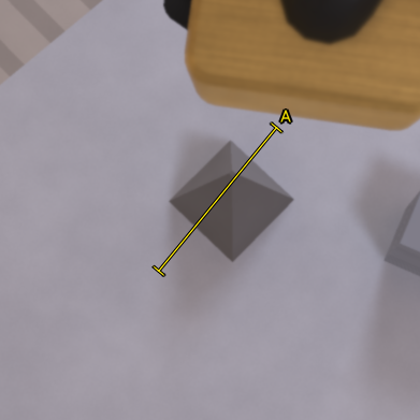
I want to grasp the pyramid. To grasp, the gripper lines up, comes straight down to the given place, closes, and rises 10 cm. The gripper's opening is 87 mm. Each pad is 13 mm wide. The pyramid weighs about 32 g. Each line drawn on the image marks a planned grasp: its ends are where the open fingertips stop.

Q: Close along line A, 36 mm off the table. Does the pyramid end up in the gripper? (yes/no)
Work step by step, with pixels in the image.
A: Open fingertips: [158, 270] and [276, 127]
Way in: clear.
The fingers overlap it by 15 mm from their tips.
Width at the pads: 13 mm
Once gripped, the pads press on it about 25° from head-on.
Weight: about 32 g
Center of mass: [231, 193], 0 mm horizontally from the middle of where it's gripped
The pads can hold that.
Answer: yes
